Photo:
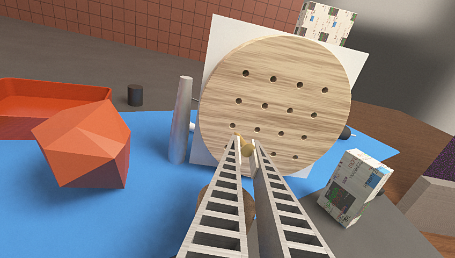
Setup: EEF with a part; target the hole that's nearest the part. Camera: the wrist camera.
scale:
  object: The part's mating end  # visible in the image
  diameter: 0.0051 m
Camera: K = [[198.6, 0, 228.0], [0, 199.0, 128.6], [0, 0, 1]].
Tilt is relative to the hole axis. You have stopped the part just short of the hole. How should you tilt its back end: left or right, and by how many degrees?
Left, 12°
